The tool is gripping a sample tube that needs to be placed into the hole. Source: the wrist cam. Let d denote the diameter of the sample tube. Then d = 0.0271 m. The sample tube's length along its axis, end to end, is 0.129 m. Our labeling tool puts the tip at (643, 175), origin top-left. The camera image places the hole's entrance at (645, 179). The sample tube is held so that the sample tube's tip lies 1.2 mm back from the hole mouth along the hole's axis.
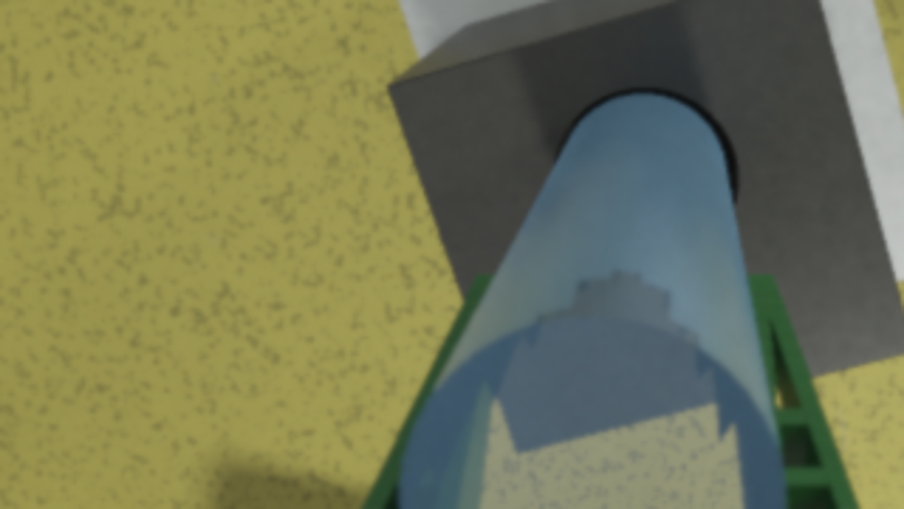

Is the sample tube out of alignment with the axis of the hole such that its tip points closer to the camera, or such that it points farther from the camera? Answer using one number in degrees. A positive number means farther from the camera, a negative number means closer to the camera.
5

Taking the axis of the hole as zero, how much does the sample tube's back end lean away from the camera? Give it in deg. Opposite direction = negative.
-5

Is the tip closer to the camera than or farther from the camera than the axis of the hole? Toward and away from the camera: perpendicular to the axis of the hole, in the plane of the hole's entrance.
closer

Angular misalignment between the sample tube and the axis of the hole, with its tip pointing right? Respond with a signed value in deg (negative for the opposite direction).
-1
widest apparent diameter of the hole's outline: 187 px
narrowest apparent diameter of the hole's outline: 179 px
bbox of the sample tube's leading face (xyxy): [569, 102, 716, 247]
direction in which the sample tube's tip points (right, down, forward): [0.00, -0.18, 0.98]
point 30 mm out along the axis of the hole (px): (632, 233)
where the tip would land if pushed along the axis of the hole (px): (643, 173)
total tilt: 5 deg
